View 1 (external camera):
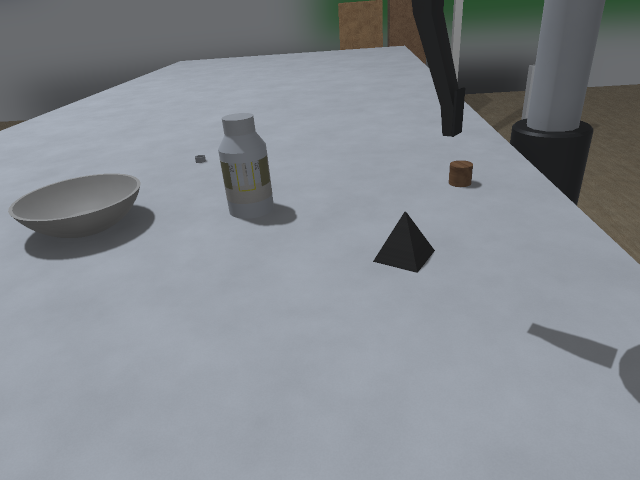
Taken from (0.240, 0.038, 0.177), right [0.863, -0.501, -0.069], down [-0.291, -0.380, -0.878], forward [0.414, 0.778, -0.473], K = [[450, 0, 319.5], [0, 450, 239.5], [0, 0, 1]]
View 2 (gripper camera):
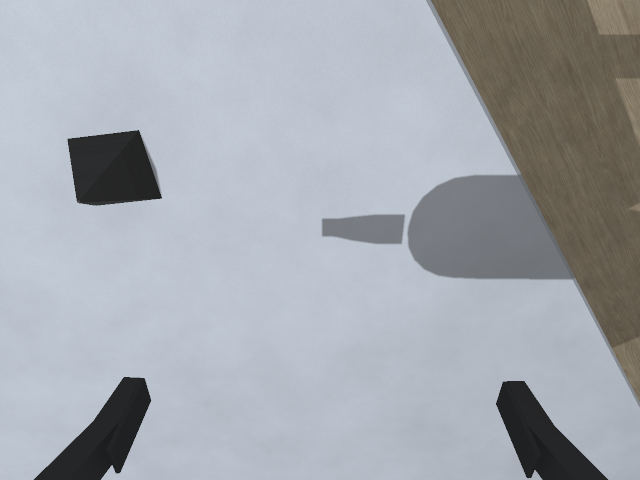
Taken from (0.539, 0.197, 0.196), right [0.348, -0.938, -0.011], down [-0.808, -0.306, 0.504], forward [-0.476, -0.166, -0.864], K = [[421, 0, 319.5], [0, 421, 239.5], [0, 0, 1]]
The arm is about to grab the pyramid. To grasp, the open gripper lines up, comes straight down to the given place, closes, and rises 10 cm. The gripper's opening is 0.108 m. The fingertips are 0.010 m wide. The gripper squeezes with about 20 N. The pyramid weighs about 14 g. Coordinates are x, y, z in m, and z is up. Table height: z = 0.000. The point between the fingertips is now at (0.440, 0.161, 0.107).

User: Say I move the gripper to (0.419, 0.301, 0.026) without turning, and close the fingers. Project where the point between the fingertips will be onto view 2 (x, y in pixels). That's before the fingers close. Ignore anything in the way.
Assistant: (11, 193)

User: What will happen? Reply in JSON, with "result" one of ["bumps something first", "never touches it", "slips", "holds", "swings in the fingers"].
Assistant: {"result": "holds"}

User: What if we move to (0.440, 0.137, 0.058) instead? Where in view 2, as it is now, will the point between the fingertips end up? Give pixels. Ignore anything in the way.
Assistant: (376, 310)

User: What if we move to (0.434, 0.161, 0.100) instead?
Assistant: (316, 384)

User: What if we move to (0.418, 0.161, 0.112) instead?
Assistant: (299, 445)

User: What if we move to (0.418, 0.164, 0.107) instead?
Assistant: (290, 430)

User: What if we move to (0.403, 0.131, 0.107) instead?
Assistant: (363, 476)

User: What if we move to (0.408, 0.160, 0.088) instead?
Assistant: (295, 404)
